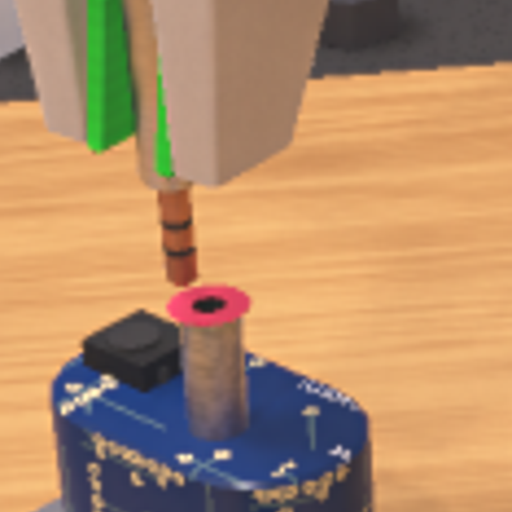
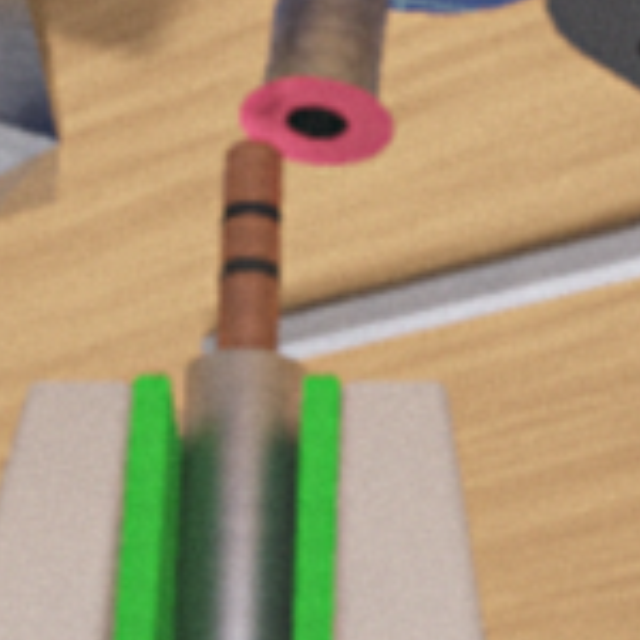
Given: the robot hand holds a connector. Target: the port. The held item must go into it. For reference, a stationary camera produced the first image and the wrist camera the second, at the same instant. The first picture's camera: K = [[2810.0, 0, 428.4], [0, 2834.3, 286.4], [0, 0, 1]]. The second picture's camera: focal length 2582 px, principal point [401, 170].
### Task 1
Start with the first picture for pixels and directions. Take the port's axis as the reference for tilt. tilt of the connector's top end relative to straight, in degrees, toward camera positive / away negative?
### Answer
+8°
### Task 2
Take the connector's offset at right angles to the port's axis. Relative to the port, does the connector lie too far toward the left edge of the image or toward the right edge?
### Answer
It lies too far toward the left edge.
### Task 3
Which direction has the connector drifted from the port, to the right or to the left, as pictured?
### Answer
It has drifted to the left.
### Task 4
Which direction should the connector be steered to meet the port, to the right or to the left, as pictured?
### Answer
It should be steered to the right.
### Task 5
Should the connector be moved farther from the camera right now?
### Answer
No
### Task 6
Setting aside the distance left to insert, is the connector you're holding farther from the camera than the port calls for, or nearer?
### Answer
Farther
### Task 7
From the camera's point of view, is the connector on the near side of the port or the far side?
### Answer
The far side.
